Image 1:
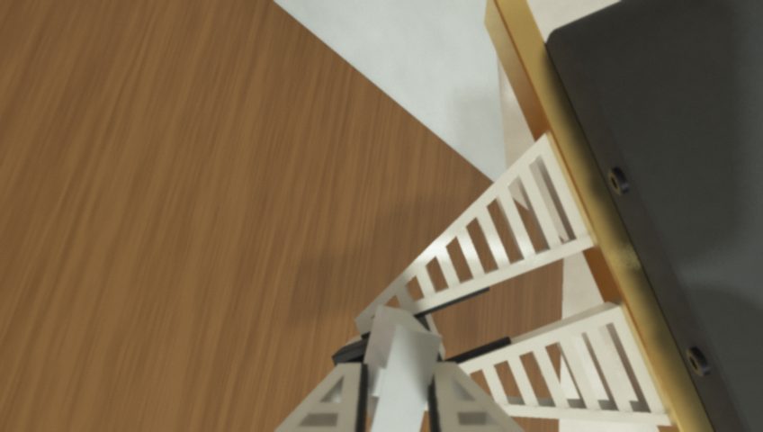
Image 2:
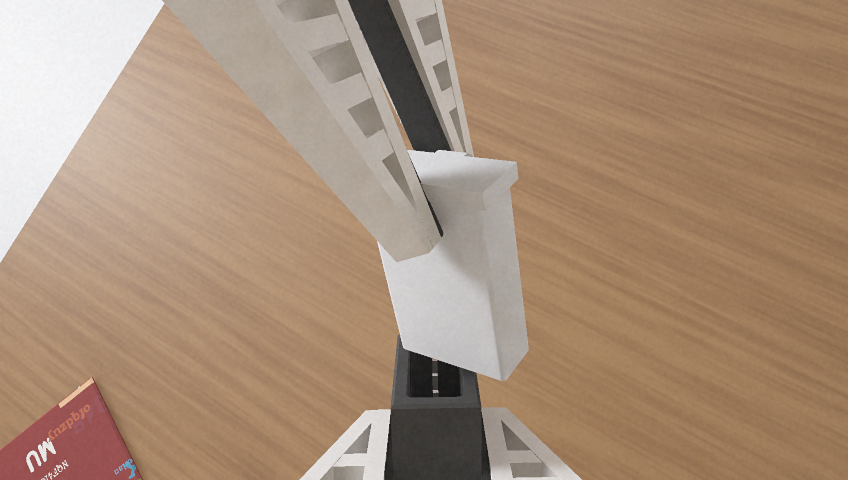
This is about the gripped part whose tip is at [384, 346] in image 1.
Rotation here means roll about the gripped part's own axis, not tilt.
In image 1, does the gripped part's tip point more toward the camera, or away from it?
away
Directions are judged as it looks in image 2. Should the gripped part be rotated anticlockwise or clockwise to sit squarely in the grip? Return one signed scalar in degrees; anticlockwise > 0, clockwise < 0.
15
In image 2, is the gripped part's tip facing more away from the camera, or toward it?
away
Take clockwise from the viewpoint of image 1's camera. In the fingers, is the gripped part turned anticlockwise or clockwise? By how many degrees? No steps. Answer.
clockwise, 15°
